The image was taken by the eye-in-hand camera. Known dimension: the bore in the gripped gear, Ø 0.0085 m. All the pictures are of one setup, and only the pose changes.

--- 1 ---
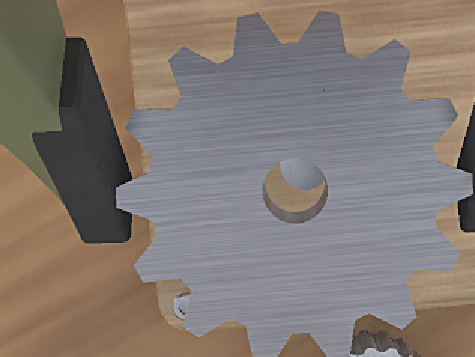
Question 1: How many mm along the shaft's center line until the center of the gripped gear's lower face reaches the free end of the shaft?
Can't tell exactly from nearly end-on: about 0 to 15 mm. A look from the side would settle it.

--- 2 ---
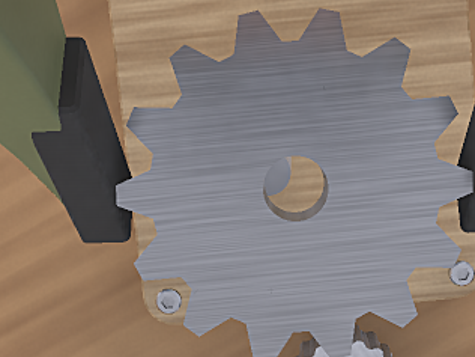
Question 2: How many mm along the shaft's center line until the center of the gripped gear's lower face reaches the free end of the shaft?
Can't tell exactly from nearly end-on: about 13 to 29 mm. A look from the side would settle it.

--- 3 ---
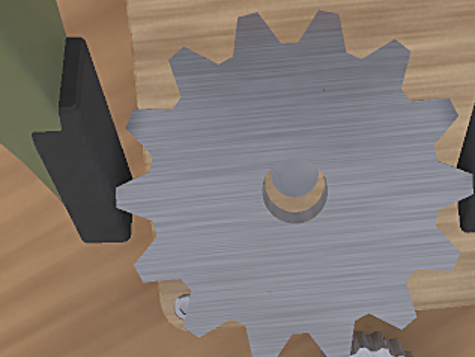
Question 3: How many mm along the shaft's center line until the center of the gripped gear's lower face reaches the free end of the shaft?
Can't tell exactly from nearly end-on: about 7 to 23 mm. A look from the side would settle it.

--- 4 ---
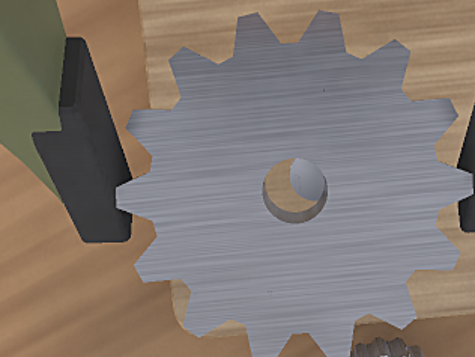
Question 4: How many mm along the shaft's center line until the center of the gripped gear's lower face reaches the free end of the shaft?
Can't tell exactly from nearly end-on: about 0 to 16 mm. A look from the side would settle it.

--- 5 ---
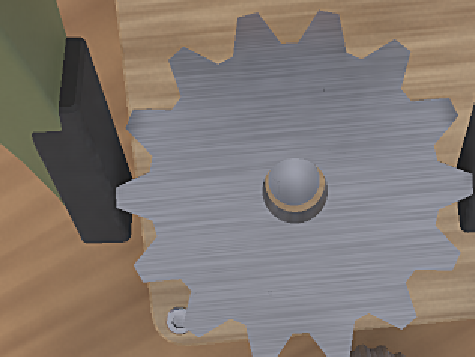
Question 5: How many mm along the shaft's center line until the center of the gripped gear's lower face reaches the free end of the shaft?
Can't tell exactly from nearly end-on: about 0 to 12 mm. A look from the side would settle it.

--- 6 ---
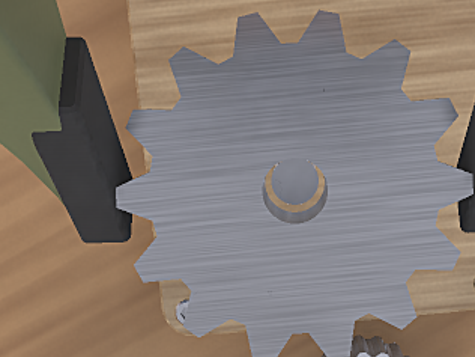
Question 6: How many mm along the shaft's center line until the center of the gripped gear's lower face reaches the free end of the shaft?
Can't tell exactly from nearly end-on: about 9 to 25 mm. A look from the side would settle it.

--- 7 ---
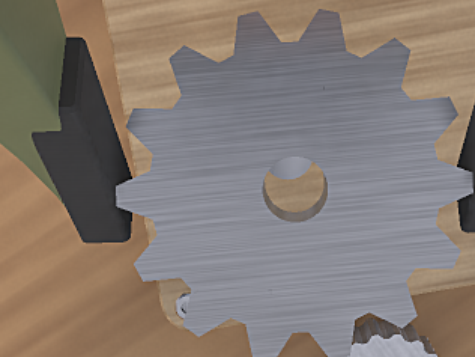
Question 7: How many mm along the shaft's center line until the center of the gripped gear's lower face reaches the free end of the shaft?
Can't tell exactly from nearly end-on: about 0 to 15 mm. A look from the side would settle it.

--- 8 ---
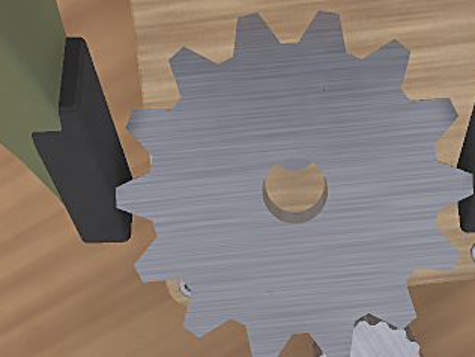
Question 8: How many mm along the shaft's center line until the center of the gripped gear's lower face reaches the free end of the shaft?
Can't tell exactly from nearly end-on: about 13 to 30 mm. A look from the side would settle it.
